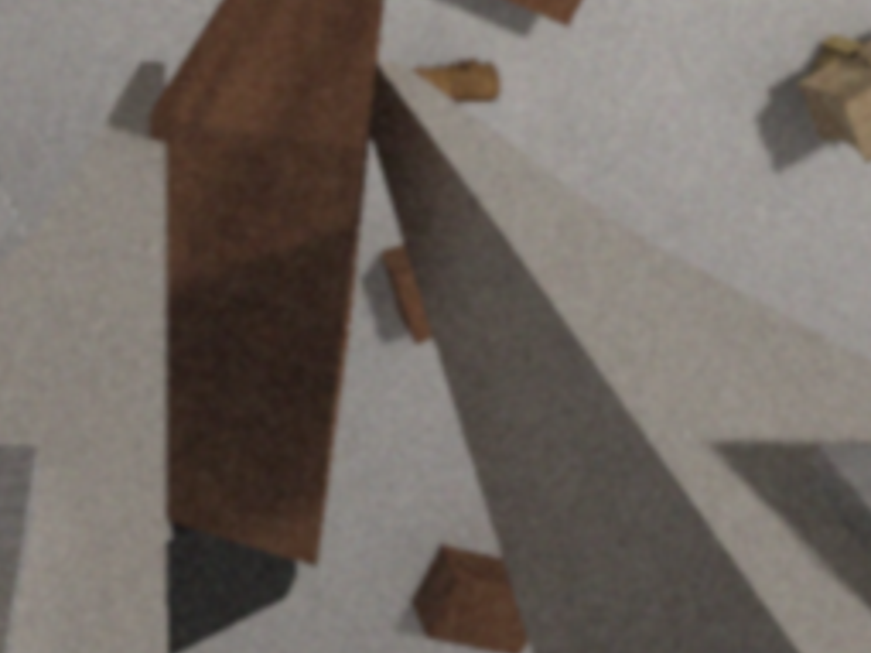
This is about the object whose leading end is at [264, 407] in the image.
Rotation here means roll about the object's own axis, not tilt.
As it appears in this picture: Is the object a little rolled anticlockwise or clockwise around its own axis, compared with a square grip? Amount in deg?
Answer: clockwise, 17.5 deg
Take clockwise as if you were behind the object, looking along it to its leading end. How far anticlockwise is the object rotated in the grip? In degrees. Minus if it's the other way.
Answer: -17.5
